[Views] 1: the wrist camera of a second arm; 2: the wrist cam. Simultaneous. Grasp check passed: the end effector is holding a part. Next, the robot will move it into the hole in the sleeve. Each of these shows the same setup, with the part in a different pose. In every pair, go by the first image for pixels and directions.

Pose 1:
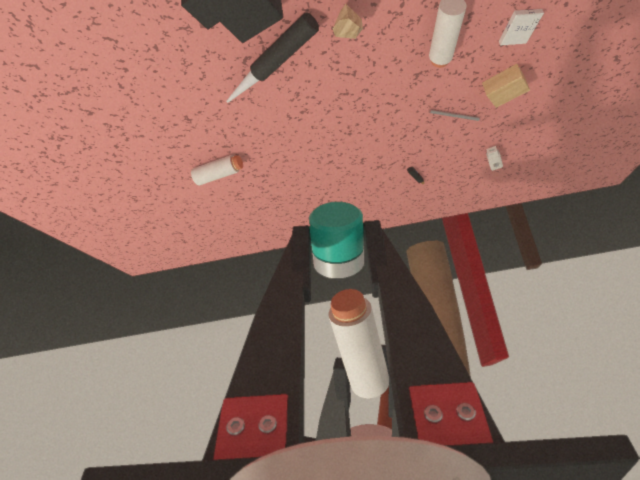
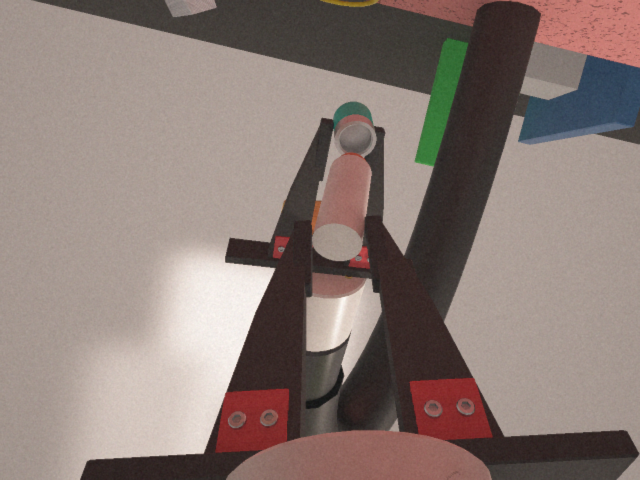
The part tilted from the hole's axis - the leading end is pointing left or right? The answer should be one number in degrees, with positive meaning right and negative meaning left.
-9.5
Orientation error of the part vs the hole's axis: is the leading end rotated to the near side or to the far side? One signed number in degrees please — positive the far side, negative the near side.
2.7
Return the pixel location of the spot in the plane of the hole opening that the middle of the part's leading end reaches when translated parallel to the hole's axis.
(344, 266)
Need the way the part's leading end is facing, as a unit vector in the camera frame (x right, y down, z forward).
[-0.23, -0.82, -0.52]

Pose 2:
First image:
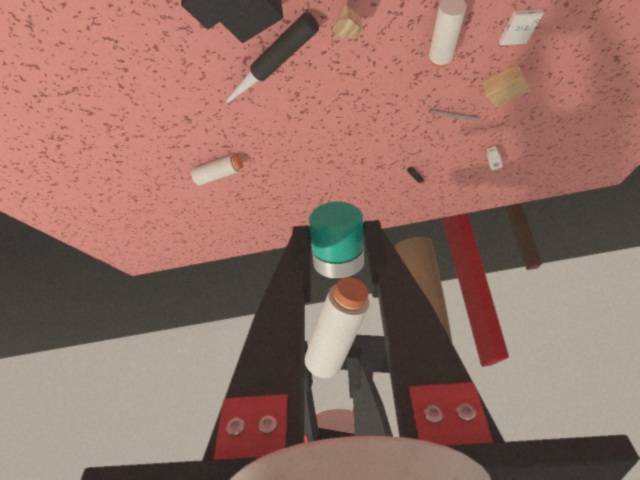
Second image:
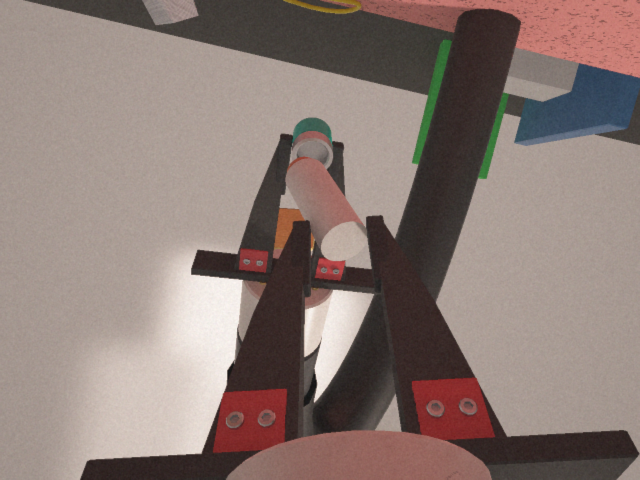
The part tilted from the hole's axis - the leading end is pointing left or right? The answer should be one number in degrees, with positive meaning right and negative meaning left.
18.5
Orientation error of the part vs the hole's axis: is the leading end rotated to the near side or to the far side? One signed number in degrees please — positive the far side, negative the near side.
-3.4
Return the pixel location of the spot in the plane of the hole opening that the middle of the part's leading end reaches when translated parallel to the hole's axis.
(351, 257)
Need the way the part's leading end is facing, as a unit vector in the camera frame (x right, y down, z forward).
[0.25, -0.76, -0.60]
